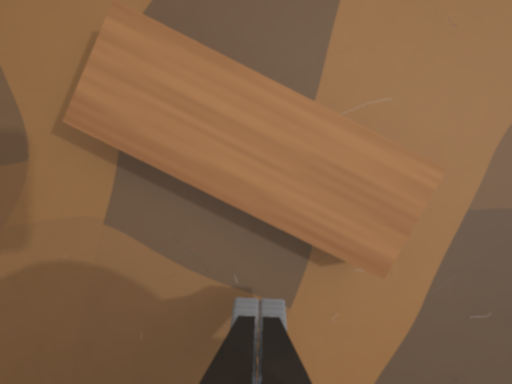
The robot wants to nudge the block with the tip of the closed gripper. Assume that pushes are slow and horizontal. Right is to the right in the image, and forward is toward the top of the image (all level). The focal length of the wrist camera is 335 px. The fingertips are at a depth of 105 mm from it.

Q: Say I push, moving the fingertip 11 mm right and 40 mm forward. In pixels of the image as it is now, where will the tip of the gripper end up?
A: (294, 181)

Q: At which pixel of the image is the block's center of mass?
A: (254, 145)

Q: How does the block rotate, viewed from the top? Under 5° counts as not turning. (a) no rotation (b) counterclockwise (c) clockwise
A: b

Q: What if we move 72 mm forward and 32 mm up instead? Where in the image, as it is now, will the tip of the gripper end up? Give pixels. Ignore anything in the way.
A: (257, 28)

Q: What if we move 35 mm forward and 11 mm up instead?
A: (258, 200)
